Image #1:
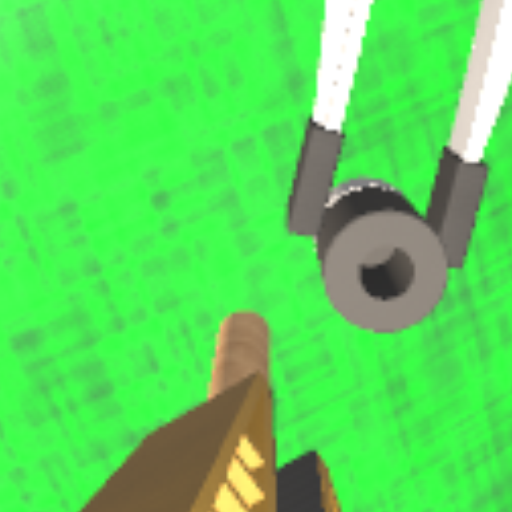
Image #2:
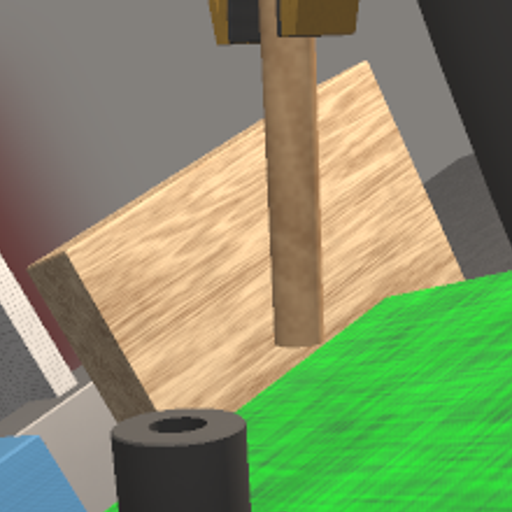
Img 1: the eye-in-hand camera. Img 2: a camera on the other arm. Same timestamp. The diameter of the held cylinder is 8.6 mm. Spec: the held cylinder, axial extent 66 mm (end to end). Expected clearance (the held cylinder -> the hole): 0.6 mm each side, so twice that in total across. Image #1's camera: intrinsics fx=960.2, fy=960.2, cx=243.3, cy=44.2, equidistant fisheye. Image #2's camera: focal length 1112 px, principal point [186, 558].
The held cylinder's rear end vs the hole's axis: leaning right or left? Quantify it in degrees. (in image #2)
0°
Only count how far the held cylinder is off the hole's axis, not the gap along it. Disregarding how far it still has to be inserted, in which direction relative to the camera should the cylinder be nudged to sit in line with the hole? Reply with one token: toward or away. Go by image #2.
toward
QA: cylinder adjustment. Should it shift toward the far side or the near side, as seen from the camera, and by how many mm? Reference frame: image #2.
Near side, 14.8 mm
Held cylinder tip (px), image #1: [244, 334]
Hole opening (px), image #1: [386, 273]
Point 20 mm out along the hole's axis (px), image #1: [402, 304]
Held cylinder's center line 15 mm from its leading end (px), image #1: [242, 364]
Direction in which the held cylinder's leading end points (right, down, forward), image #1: [0.02, -0.01, 1.00]
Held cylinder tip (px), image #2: [299, 342]
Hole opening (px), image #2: [177, 424]
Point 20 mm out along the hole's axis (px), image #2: [167, 301]
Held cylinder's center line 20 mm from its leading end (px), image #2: [294, 221]
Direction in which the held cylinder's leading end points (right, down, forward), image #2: [0.08, 0.93, 0.37]
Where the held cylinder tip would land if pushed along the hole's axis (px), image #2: [301, 394]
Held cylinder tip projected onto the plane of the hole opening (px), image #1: [245, 318]
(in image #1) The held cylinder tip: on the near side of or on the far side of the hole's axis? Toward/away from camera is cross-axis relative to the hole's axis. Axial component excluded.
Far side
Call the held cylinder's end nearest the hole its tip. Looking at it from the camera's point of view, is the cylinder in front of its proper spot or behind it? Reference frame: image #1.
behind
